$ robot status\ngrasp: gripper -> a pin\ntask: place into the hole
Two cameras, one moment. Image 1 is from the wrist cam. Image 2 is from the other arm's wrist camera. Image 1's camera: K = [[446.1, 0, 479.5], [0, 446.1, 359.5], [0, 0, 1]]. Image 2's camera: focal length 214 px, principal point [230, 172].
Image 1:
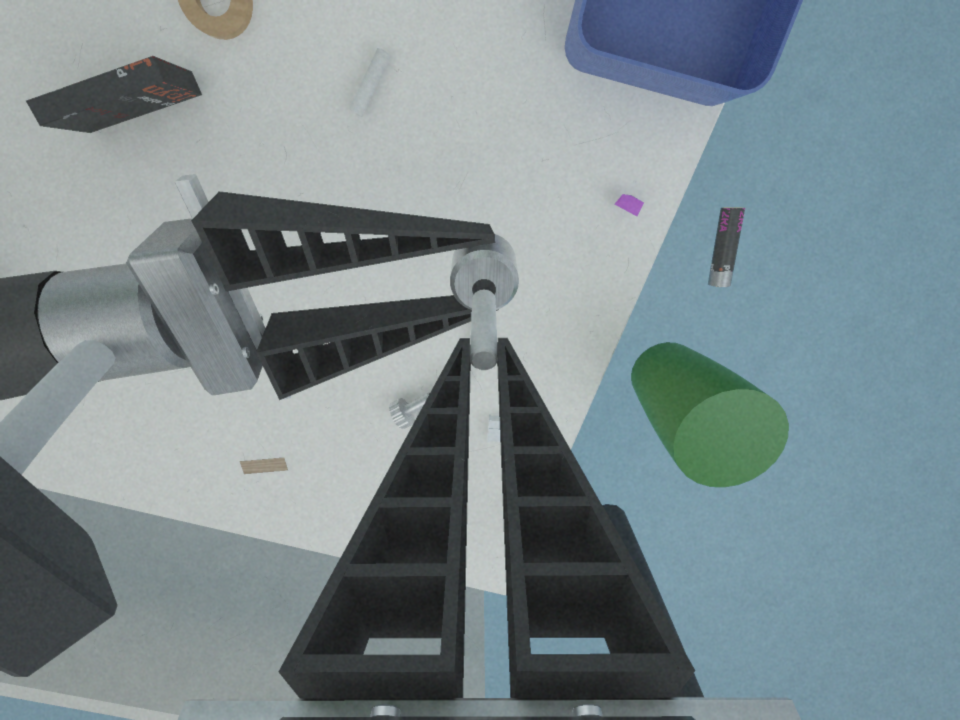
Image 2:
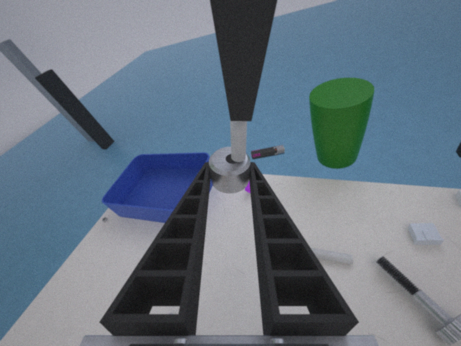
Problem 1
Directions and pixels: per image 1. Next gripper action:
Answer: Move the pin 4.4 mm closer to the camera. Then guide it straight in.
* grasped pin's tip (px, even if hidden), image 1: [483, 299]
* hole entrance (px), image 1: [484, 289]
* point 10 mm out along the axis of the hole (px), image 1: [484, 300]
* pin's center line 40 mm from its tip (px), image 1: [483, 348]
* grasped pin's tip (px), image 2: [238, 157]
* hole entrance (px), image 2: [232, 158]
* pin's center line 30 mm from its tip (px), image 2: [238, 125]
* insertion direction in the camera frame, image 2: [0.02, 0.68, 0.73]
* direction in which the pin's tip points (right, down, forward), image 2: [0.02, 0.68, 0.74]
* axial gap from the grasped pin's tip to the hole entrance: 1.1 mm
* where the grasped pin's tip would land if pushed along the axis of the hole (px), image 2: [238, 158]
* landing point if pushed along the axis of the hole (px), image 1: [483, 297]
